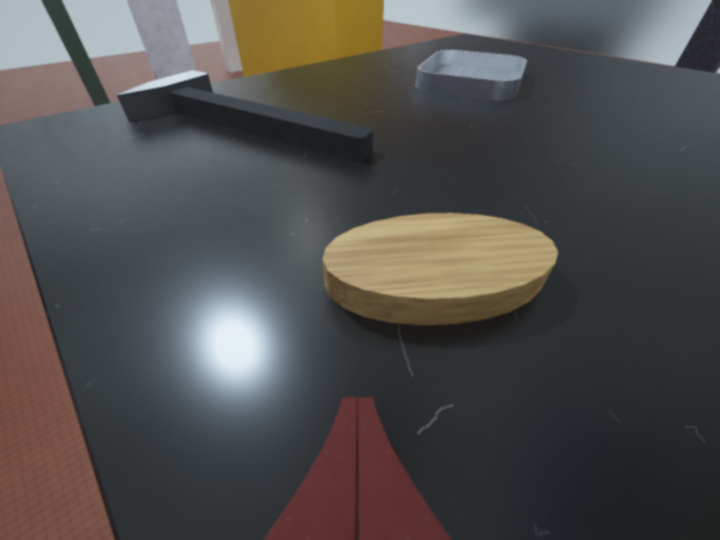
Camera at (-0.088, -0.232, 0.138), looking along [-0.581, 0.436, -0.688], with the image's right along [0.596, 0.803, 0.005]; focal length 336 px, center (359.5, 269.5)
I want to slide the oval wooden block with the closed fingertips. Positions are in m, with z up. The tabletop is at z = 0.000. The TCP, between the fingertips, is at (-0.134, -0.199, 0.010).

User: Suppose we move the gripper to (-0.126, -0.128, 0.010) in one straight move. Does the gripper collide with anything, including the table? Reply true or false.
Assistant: false

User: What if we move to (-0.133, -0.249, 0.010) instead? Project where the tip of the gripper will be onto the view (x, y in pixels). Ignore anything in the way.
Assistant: (231, 504)
